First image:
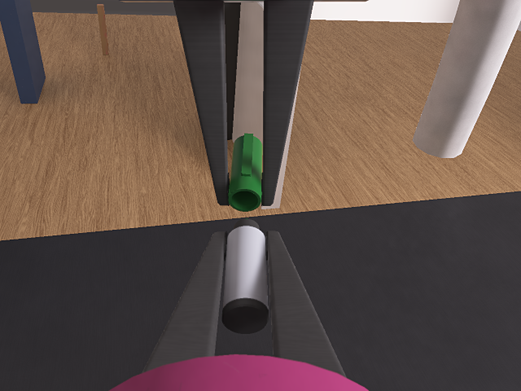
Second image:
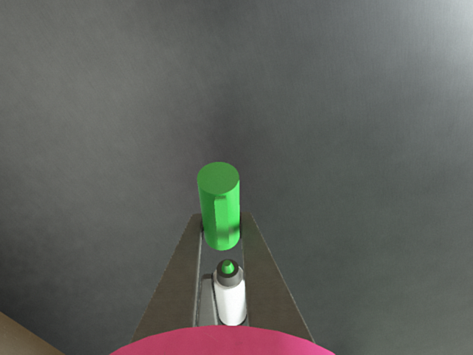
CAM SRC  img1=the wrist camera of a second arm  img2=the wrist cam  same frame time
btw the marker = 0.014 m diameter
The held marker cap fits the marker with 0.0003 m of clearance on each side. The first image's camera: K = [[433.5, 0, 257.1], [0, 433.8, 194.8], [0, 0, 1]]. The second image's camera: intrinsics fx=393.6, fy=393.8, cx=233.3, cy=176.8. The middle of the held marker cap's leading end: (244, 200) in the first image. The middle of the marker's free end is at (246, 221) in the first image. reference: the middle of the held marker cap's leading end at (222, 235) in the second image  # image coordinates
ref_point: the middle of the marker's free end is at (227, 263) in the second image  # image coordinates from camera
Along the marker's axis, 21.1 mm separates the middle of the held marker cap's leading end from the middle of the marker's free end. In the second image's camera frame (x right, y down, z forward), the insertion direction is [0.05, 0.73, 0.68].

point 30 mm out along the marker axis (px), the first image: (246, 186)
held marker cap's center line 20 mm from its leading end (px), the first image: (246, 176)
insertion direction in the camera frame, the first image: [0.01, 0.60, -0.80]
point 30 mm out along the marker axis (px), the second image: (223, 228)
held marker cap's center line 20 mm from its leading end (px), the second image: (220, 213)
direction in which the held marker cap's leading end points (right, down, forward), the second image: [0.01, 0.64, 0.77]
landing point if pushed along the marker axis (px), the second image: (224, 258)
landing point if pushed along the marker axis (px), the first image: (244, 226)
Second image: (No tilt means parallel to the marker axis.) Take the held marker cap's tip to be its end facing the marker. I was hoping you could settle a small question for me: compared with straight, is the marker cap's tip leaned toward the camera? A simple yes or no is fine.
No
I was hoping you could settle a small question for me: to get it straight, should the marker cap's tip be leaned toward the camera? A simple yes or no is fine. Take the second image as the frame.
Yes
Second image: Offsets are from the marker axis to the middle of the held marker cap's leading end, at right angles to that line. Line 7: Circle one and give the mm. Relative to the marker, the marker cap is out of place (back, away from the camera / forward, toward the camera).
Back, away from the camera, 3.0 mm
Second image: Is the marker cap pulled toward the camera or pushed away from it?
pushed
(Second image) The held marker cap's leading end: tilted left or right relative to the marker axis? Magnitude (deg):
1° left
